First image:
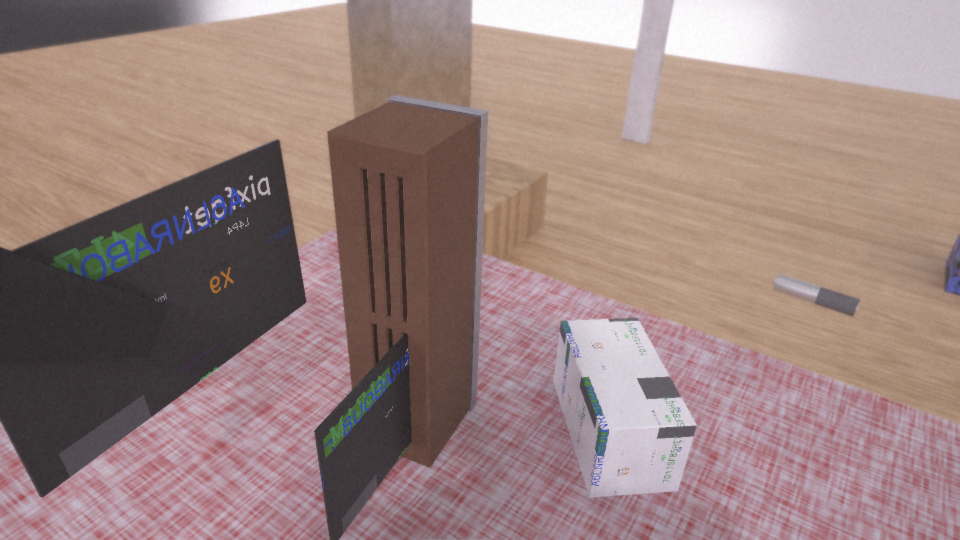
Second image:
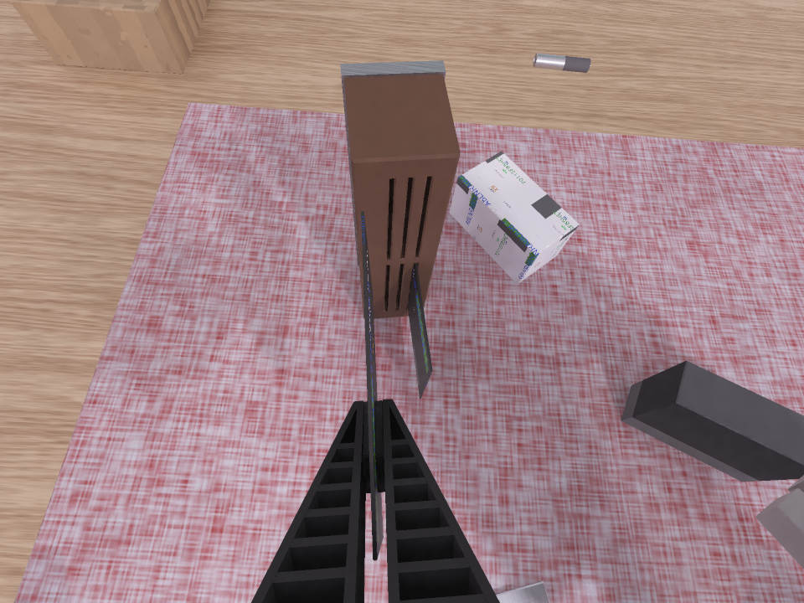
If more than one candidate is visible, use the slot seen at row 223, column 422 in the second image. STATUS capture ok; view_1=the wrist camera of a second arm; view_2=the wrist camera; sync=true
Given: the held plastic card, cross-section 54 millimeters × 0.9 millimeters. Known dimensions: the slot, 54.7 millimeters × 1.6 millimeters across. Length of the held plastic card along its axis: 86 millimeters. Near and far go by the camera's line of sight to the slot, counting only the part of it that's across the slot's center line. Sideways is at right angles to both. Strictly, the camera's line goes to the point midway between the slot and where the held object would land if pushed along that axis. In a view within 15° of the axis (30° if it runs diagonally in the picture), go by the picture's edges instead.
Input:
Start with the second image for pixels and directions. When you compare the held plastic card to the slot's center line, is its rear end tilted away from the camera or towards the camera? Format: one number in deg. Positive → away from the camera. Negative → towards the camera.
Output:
0
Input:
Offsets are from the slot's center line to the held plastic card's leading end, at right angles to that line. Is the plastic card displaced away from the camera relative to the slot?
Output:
No
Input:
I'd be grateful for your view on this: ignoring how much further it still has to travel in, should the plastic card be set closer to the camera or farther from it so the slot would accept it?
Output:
farther
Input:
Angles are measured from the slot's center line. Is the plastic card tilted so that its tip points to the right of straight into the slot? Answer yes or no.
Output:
yes
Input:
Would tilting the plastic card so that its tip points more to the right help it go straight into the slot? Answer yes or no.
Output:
no
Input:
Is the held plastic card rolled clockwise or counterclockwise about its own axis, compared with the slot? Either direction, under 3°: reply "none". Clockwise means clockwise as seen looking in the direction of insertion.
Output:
none
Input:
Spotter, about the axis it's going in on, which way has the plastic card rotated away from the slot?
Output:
Counterclockwise
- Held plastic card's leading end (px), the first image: (293, 226)
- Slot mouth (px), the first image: (402, 255)
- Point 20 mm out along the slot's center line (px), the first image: (368, 284)
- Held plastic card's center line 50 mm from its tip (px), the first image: (150, 310)
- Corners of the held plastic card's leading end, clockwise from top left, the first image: (278, 143), (280, 144), (306, 298), (304, 297)
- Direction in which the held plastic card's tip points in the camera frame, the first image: [0.46, -0.45, 0.77]
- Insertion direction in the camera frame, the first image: [0.41, -0.46, 0.79]
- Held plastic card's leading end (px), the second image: (367, 258)
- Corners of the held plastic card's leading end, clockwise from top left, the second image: (361, 213), (364, 213), (372, 290), (370, 290)
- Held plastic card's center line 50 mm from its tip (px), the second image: (373, 406)
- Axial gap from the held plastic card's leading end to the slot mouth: 23.1 mm
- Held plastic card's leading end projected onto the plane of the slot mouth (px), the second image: (362, 203)
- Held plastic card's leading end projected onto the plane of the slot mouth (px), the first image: (338, 197)
